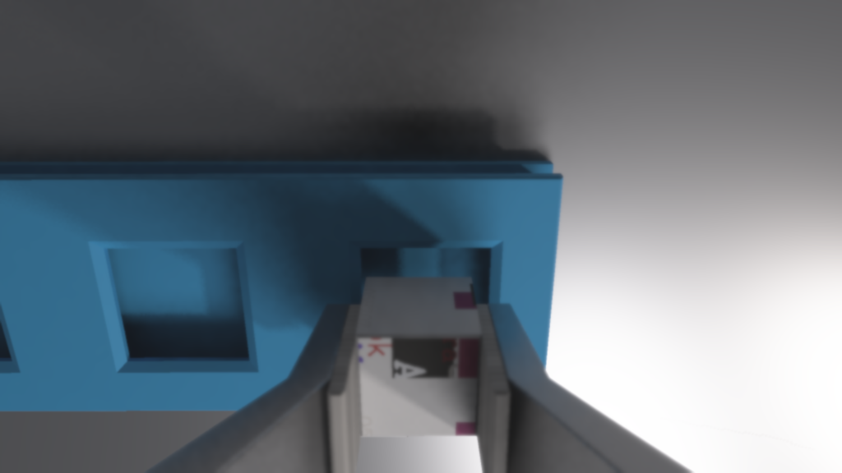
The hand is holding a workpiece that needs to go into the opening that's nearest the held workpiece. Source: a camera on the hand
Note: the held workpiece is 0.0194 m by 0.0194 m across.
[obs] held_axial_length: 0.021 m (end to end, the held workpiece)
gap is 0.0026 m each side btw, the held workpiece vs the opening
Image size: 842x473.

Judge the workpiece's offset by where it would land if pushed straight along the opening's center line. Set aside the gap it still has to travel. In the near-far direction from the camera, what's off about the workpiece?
It's too far from the camera.
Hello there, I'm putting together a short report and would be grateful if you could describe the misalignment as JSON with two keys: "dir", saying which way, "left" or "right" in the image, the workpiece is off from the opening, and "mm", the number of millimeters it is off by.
{"dir": "left", "mm": 1}
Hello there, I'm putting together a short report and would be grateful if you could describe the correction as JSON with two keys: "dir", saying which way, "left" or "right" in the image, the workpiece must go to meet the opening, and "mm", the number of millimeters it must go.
{"dir": "right", "mm": 1}
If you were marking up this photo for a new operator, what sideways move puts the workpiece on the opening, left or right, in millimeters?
Right, 1 mm
